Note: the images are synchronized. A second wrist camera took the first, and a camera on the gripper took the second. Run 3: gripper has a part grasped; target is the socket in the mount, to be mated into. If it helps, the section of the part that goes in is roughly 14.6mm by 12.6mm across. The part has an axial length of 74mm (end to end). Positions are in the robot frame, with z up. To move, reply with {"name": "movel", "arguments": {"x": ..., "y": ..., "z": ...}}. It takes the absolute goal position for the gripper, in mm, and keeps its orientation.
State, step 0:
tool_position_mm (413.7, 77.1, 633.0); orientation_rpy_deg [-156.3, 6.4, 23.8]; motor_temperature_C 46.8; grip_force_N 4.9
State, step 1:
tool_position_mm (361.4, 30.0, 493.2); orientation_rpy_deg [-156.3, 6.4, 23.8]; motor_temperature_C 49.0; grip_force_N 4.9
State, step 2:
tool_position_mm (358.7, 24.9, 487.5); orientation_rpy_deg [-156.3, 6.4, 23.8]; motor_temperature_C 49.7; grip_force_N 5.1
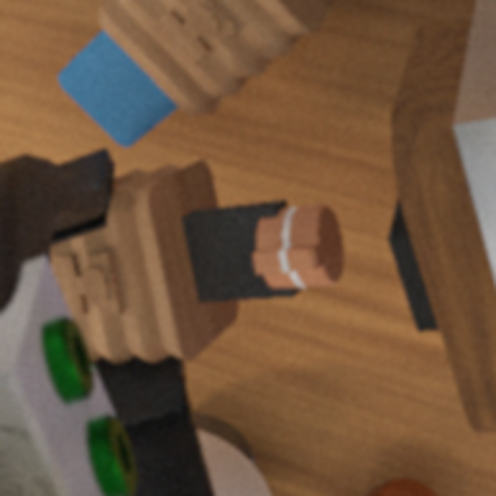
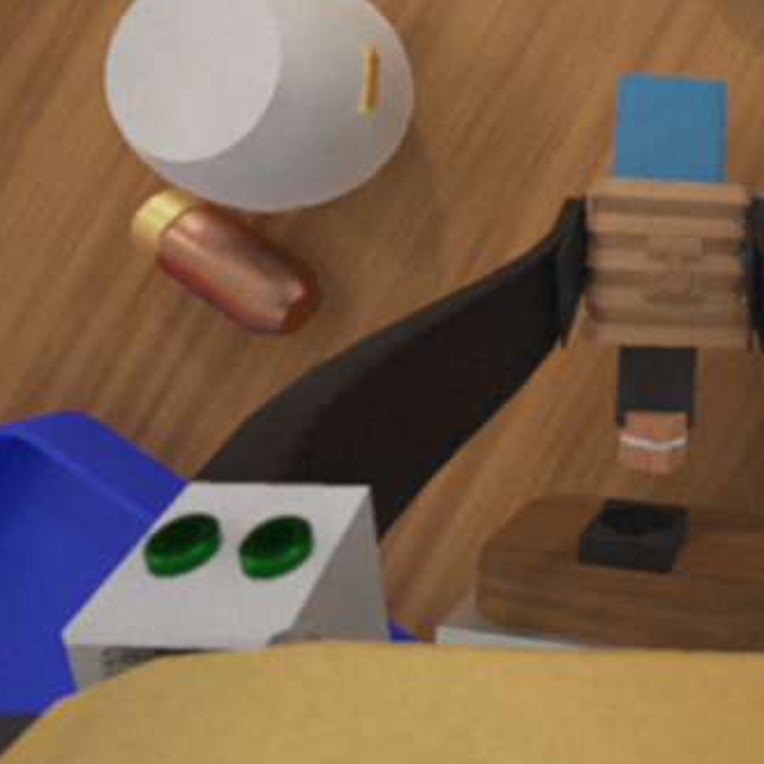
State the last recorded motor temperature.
49.7 C
